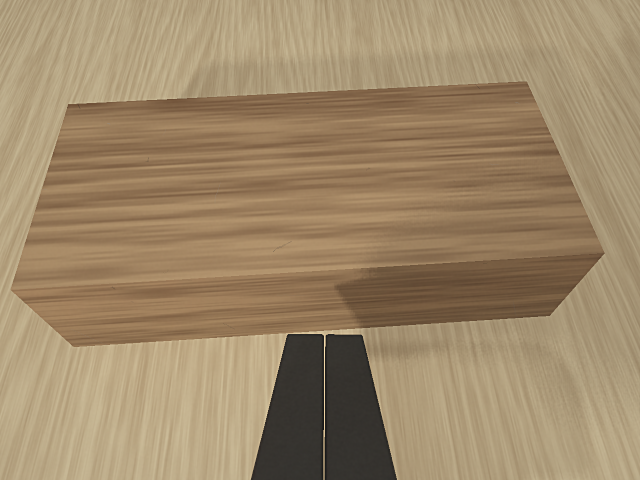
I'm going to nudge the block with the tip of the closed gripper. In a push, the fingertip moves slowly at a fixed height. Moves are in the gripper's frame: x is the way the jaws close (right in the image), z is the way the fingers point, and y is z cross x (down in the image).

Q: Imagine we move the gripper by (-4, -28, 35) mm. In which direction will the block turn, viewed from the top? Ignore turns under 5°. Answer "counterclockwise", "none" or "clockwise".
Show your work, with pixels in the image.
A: The push goes from (324, 389) to (307, 200).
In the image, it goes mostly up.
The center of mass is at (308, 209). Projected to the push's height, it's at (307, 187).
The push's line passes through the center of mass.
Pushing up, through the center of mass, slides it with almost no turn.
Answer: none

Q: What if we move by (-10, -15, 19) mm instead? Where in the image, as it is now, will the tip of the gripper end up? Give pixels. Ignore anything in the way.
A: (279, 273)
